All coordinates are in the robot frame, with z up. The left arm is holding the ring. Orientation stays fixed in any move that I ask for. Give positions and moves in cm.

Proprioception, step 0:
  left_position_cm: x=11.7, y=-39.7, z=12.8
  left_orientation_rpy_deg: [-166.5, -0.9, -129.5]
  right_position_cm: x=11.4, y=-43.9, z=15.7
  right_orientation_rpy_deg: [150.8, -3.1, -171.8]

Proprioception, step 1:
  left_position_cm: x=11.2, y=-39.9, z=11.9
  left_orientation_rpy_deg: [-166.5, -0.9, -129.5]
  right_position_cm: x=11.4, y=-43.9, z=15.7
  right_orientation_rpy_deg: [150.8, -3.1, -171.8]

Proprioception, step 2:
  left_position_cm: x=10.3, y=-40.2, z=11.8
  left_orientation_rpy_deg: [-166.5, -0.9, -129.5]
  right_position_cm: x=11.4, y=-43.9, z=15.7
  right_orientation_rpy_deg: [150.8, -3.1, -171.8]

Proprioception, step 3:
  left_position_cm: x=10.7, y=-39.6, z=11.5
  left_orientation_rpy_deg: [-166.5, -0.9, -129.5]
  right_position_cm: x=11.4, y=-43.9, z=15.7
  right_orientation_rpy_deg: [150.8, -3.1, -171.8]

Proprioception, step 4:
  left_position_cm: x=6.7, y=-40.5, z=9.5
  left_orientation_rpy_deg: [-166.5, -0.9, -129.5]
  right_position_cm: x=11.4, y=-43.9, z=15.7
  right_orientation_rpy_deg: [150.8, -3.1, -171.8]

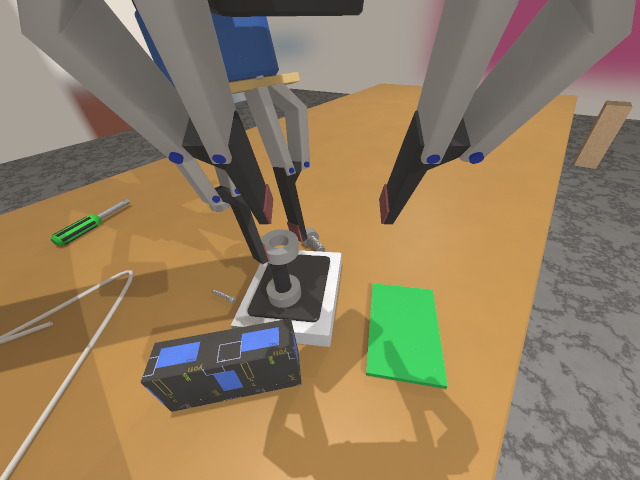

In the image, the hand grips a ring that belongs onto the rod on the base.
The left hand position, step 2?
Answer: x=10.3, y=-40.2, z=11.8
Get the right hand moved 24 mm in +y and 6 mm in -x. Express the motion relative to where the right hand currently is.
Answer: x=-0.6, y=2.4, z=0.0
